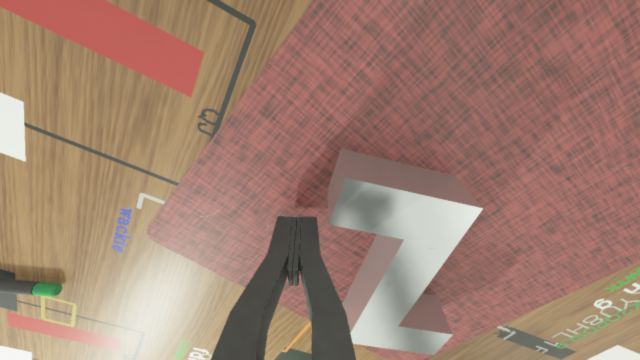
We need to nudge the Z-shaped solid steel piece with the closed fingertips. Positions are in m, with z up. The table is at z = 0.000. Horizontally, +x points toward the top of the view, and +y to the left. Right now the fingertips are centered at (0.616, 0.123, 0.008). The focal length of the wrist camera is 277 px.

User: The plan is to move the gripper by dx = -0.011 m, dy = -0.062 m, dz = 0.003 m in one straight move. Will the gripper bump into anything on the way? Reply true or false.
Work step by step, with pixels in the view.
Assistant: Path of the gripper's tip: (297, 225) to (408, 243)
Height above the table: 0.008 m to 0.011 m
After 0.034 m, a finger hits the Z-shaped solid steel piece at (385, 272).
Answer: true
